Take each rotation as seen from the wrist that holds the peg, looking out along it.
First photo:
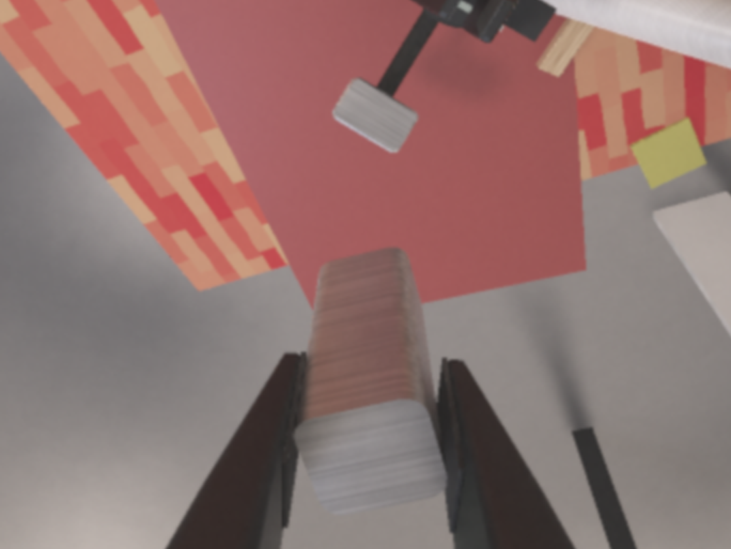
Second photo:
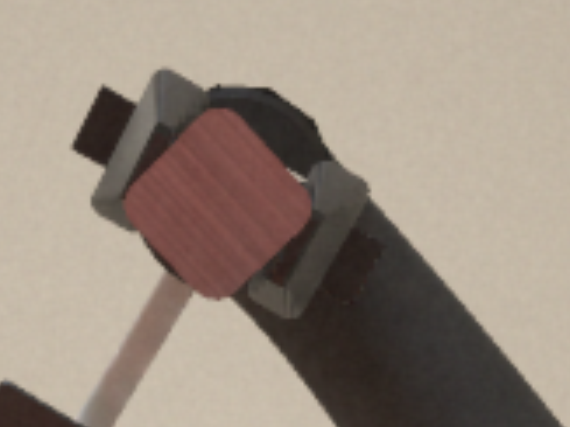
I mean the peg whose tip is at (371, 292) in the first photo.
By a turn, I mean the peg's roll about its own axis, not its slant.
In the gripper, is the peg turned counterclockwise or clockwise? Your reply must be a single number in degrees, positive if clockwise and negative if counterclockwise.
-18
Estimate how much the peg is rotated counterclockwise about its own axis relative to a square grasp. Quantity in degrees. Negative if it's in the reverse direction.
18
